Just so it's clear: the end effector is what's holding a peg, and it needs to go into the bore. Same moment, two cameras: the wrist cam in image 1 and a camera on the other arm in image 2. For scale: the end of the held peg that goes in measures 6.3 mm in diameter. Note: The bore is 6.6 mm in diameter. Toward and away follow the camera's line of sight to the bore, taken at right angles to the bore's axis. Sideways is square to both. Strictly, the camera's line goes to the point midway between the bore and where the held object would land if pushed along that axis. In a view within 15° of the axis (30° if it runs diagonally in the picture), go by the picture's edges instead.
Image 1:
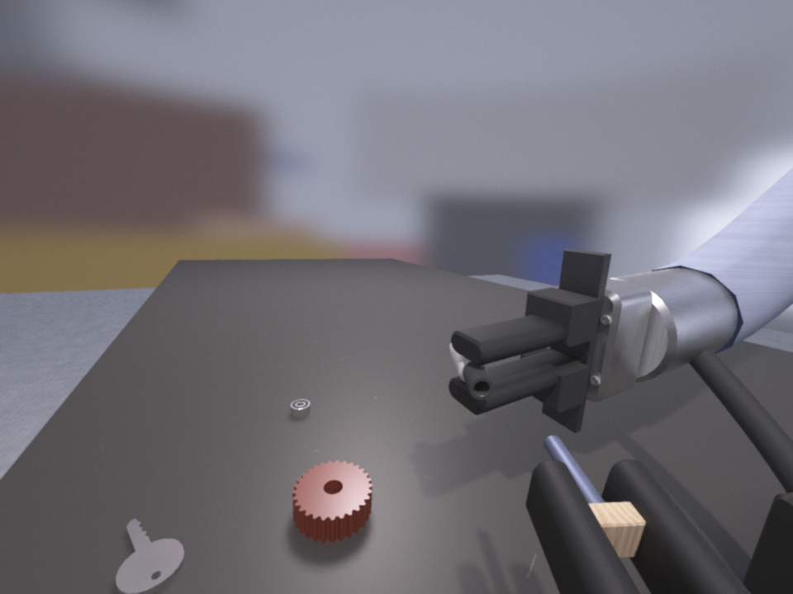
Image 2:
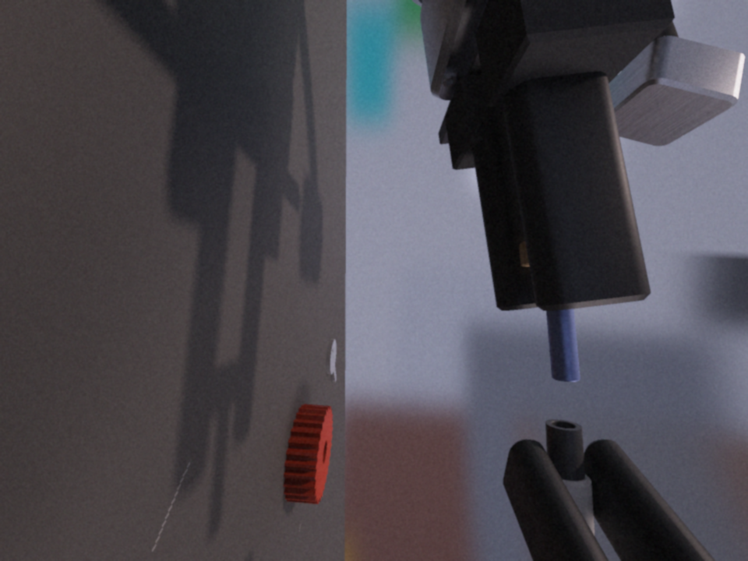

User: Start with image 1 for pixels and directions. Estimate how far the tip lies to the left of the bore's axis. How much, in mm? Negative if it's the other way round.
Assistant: -12.6

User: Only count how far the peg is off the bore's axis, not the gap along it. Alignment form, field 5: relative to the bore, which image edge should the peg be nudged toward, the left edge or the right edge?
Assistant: Left edge

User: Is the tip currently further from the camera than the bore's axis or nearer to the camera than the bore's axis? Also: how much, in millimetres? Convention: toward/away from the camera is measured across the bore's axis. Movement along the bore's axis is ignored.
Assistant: further, 20.7 mm

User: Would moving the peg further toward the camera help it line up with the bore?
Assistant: Yes

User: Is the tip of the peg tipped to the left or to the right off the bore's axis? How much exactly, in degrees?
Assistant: 0 deg

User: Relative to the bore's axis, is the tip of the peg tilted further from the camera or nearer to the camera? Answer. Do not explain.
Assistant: nearer

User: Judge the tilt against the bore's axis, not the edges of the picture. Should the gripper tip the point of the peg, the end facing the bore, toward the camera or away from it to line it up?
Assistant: Away from it
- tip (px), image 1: [551, 442]
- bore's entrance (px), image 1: [481, 388]
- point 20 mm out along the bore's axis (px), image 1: [496, 418]
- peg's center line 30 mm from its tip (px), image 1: [602, 518]
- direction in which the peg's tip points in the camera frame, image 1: [-0.05, -0.32, 0.95]
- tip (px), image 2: [565, 379]
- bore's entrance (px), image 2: [563, 424]
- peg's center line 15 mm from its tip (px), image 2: [560, 320]
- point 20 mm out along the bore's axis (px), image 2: [559, 360]
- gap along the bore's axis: 18.5 mm
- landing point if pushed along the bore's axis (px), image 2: [569, 454]
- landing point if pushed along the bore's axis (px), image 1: [531, 412]

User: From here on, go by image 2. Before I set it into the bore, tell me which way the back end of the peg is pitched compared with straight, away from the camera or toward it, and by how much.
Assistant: Toward the camera by 3°

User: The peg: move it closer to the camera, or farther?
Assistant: Farther
